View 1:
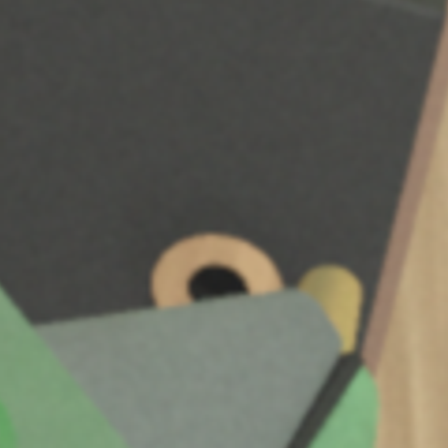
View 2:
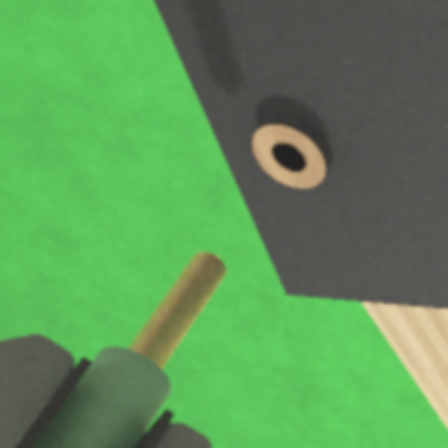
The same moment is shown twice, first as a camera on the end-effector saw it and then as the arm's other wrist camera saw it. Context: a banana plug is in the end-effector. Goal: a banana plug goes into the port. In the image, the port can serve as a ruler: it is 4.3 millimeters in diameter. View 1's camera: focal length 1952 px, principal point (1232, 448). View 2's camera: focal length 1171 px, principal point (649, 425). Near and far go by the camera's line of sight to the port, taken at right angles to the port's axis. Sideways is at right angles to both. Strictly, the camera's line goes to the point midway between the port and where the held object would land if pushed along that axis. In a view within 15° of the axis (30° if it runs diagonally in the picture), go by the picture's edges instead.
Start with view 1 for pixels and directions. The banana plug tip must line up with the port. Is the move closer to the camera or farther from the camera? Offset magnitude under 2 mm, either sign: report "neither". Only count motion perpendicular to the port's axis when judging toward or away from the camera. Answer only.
Farther
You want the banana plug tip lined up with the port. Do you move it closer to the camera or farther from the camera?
Farther
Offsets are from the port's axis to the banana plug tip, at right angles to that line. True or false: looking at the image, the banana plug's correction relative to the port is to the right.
False
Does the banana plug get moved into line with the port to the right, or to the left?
left
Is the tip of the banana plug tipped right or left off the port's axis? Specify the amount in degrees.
0.0°
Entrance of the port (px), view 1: (218, 289)
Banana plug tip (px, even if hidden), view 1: (330, 288)
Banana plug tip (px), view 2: (212, 261)
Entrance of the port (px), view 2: (289, 157)
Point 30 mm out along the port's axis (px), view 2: (163, 339)
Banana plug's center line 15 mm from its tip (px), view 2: (148, 353)
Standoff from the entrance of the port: 11.0 mm
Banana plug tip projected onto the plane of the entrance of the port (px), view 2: (254, 201)
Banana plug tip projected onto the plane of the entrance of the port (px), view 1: (341, 231)
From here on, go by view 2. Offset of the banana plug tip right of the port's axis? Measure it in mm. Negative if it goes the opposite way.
-0.4
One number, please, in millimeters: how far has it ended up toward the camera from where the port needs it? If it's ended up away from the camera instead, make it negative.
-10.1 mm
